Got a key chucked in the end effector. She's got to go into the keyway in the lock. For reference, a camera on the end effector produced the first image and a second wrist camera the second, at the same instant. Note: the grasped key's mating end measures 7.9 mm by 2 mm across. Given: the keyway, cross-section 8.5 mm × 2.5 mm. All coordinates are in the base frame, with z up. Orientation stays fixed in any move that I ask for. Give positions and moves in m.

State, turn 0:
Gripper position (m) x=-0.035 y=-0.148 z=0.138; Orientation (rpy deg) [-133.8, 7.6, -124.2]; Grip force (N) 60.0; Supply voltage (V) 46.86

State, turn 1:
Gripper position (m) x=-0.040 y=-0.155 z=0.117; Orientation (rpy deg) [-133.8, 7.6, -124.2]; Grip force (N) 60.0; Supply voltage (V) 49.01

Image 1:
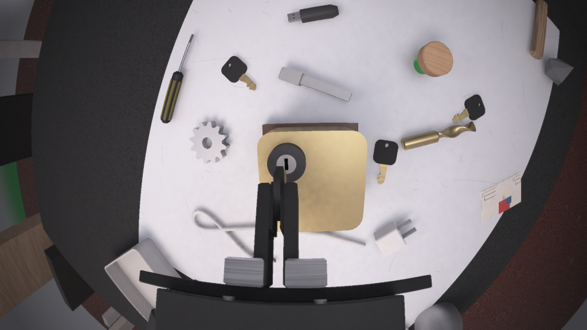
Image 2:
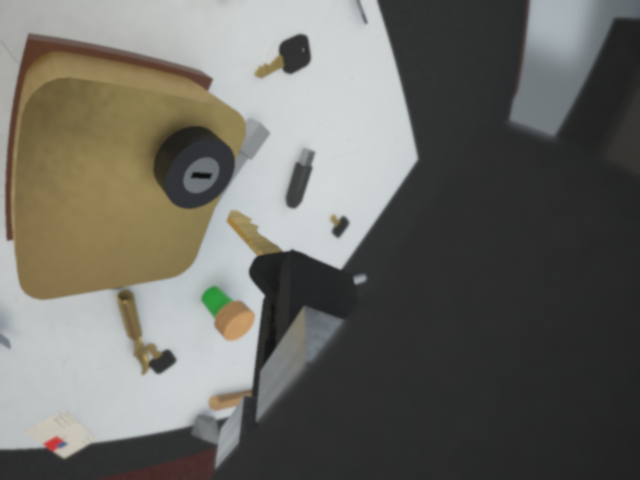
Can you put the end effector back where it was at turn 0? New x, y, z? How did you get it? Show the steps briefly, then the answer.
Now at x=-0.040 y=-0.155 z=0.117
Move by x=0.005 y=0.007 z=0.021
x: -0.040 + 0.005 = -0.035
y: -0.155 + 0.007 = -0.148
z: 0.117 + 0.021 = 0.138
=> x=-0.035 y=-0.148 z=0.138
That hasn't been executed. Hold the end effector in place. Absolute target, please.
x=-0.040 y=-0.155 z=0.117
